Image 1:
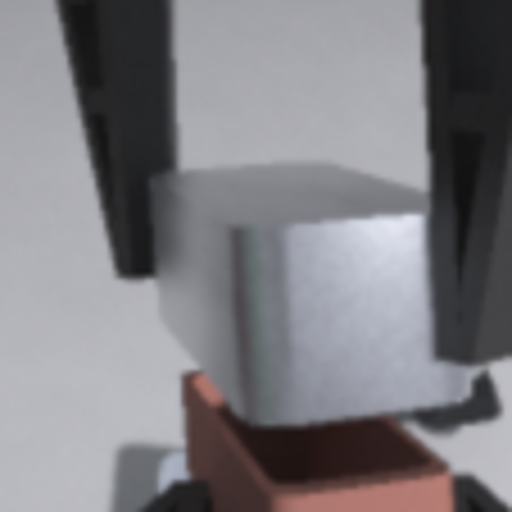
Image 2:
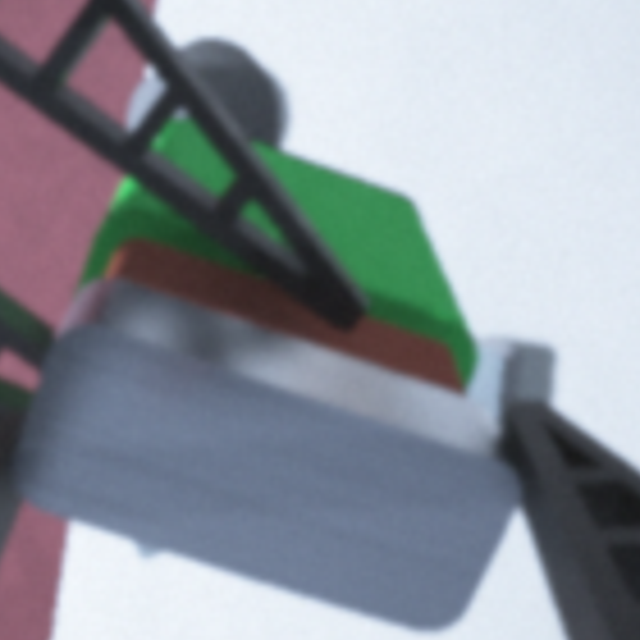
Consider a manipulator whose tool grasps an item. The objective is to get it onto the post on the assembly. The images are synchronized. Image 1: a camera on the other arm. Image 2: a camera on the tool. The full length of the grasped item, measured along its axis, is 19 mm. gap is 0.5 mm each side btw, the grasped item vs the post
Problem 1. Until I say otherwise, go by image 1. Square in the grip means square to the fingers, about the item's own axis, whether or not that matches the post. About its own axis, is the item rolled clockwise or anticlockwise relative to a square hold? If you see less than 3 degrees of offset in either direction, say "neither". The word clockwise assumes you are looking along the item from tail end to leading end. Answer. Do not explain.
Clockwise

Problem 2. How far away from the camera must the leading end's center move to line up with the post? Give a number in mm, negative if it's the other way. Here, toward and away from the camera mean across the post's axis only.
0.0

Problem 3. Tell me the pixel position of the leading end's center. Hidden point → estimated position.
(295, 350)

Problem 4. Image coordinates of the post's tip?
(298, 415)

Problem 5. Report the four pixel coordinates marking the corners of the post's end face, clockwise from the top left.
(176, 371), (317, 355), (460, 473), (270, 500)

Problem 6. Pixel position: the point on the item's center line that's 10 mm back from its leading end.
(290, 264)

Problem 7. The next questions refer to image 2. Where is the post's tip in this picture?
(269, 402)

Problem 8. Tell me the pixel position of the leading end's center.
(268, 425)

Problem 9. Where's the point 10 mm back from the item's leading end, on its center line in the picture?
(267, 456)

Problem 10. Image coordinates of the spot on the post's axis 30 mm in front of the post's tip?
(265, 502)

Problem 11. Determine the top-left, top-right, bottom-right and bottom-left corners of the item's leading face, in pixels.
(85, 265), (508, 411), (436, 569), (30, 434)

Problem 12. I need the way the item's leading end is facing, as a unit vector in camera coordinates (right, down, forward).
[0.04, -0.27, 0.96]

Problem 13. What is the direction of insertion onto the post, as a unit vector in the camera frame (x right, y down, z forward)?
[0.04, -0.27, 0.96]

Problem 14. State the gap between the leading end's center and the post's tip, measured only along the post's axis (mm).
7.7

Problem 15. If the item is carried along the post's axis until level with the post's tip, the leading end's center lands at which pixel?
(269, 402)

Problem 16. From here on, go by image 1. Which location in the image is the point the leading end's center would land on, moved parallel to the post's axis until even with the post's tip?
(298, 415)

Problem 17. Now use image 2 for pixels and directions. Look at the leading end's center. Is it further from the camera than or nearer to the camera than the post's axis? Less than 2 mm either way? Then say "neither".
neither

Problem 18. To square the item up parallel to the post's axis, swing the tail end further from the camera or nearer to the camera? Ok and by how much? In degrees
0 degrees
